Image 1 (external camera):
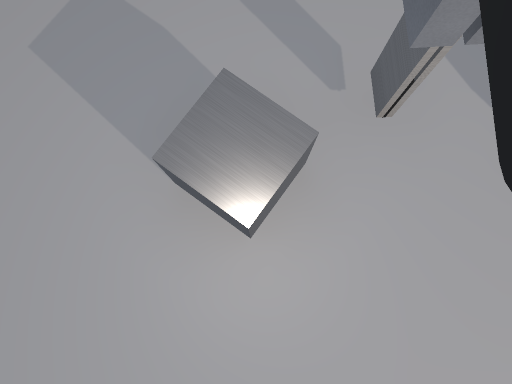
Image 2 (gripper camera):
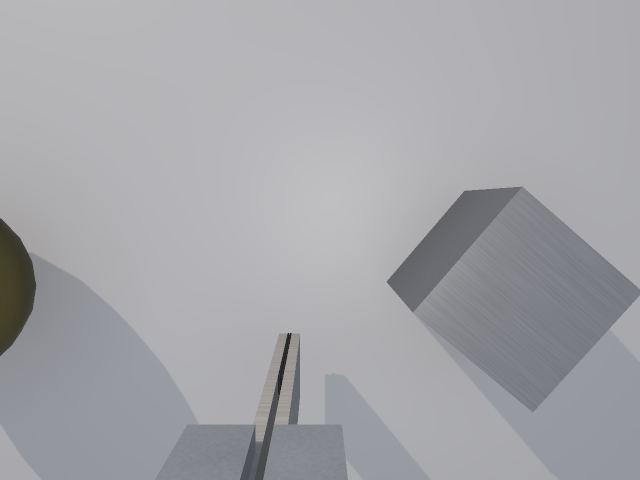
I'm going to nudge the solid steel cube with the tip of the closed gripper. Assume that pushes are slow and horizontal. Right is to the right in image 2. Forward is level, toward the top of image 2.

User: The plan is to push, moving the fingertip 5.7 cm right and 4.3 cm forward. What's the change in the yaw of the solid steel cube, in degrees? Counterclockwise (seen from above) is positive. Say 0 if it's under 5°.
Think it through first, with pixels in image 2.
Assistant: The push goes from (289, 363) to (446, 248).
In image 2, it goes mostly right.
The center of mass is at (493, 286). Projected to the push's height, it's at (481, 280).
The push's line passes above the center of mass.
Pushing right, above the center of mass, turns it clockwise.
Answer: -31

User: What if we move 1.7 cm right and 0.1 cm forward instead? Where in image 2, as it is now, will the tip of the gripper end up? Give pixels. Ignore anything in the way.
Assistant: (336, 362)

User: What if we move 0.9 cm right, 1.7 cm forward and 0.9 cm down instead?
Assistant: (315, 311)

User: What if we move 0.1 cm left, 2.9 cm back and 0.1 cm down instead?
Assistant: (288, 436)
